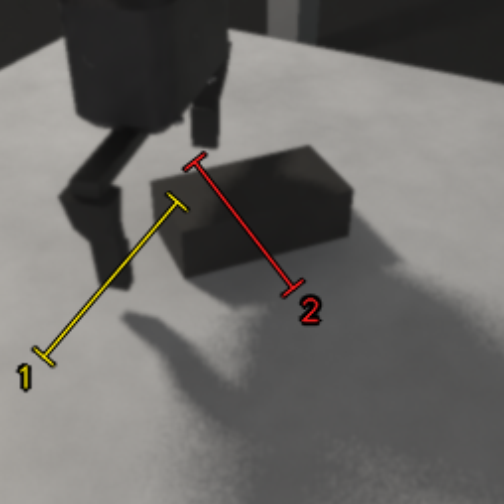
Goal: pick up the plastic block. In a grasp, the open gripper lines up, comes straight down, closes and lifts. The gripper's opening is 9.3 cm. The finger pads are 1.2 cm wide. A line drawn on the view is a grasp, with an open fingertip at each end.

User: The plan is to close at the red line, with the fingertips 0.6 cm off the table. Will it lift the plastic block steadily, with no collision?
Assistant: Yes.
